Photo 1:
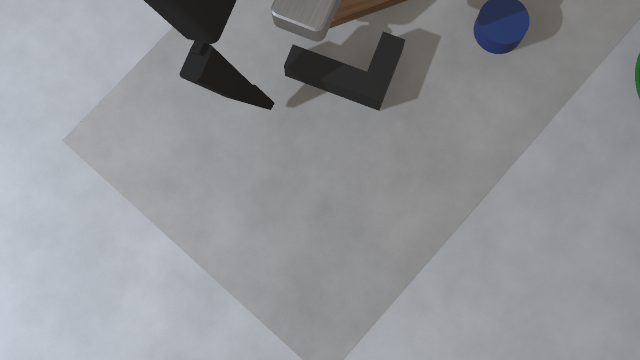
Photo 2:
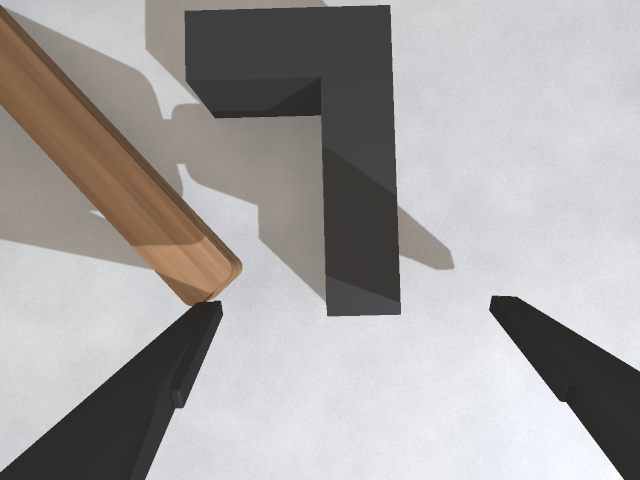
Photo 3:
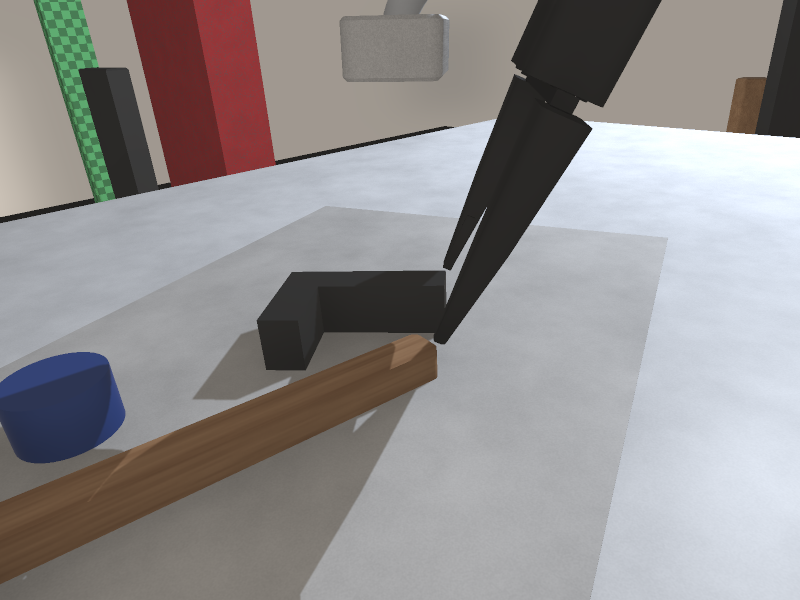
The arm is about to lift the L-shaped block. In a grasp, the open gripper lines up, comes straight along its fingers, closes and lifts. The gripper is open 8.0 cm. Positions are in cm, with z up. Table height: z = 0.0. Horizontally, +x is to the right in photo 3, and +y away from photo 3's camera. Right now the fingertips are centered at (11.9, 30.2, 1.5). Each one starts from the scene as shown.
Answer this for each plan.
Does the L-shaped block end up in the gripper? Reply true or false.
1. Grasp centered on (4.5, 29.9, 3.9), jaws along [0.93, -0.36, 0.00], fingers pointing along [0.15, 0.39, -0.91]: false
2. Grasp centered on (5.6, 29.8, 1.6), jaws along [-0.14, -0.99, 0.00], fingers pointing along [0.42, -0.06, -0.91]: true
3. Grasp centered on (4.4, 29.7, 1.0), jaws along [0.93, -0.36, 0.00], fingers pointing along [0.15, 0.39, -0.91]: true
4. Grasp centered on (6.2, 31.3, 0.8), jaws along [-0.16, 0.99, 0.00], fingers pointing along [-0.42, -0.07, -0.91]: true
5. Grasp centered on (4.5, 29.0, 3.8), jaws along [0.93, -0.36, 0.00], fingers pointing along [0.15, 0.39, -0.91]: false
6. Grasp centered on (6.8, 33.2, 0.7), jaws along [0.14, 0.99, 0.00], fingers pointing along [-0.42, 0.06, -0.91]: true
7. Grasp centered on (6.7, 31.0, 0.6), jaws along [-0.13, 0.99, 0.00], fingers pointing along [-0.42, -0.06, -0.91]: true
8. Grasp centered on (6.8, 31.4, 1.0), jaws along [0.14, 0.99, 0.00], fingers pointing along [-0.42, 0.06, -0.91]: true
